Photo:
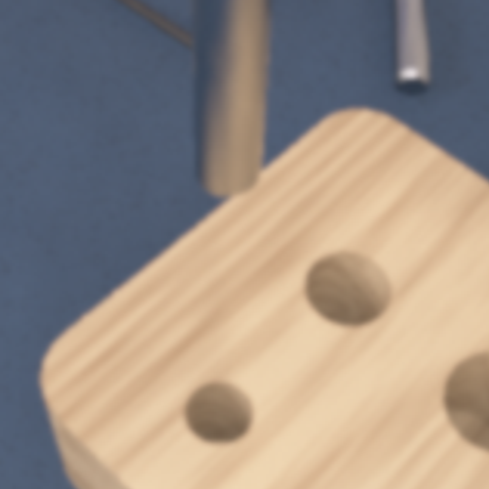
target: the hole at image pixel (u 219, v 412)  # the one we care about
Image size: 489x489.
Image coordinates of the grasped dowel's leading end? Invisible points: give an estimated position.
(227, 175)
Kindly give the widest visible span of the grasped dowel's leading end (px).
47
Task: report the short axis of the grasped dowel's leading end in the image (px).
37
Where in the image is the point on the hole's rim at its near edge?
(215, 444)
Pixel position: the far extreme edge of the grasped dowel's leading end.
(229, 157)
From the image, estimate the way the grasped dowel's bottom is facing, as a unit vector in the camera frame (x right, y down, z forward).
[0.04, 0.65, 0.76]
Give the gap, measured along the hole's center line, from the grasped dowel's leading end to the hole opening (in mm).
26.6
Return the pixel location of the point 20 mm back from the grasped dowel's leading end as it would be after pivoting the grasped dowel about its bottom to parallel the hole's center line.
(235, 81)
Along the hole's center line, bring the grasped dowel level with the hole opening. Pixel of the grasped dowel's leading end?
(219, 272)
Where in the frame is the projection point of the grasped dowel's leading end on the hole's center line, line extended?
(229, 332)
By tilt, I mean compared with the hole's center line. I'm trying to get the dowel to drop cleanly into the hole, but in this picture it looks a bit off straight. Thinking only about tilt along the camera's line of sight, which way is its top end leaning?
Toward the camera
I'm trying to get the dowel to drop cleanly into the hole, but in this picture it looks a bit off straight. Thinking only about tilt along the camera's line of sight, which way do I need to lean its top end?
Away from the camera
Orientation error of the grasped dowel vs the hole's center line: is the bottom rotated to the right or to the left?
right
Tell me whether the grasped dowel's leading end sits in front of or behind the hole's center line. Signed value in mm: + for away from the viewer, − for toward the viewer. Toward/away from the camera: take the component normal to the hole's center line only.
26.4
